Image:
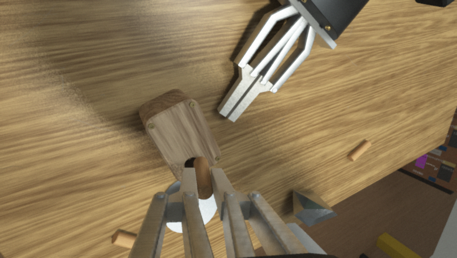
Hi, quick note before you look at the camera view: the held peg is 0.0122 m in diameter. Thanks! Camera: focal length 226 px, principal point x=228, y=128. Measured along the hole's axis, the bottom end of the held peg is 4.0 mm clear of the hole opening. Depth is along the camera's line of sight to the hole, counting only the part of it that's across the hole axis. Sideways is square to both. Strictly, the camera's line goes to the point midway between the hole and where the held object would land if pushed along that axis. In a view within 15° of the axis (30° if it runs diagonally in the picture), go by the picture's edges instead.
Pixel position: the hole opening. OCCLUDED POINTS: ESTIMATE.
x=191, y=164
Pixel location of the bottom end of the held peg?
x=200, y=162
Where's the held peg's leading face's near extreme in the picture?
x=197, y=157
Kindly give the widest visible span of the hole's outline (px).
15
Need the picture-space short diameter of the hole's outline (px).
12
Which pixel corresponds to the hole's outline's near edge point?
x=188, y=159
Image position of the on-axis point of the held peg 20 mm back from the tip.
x=202, y=174
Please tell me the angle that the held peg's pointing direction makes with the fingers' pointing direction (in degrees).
10
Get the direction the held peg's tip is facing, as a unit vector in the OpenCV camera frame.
[-0.17, -0.34, 0.92]
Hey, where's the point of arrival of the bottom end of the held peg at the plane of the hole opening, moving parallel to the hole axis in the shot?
x=199, y=160
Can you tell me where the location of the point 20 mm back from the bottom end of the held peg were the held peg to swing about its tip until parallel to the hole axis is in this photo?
x=209, y=174
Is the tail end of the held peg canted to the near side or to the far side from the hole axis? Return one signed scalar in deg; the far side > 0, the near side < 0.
-10
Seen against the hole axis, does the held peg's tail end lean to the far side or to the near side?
Near side
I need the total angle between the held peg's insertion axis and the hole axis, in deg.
17
